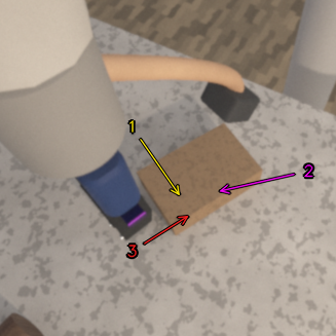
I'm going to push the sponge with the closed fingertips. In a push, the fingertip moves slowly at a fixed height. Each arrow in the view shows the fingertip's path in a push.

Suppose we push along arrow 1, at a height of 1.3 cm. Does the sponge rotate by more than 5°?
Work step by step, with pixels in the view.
The push goes from (140, 139) to (178, 194).
In the view, it goes mostly down.
The center of mass is at (200, 177).
The push's line passes left of the center of mass.
Pushing down, left of the center of mass, turns it counterclockwise.
Answer: Yes
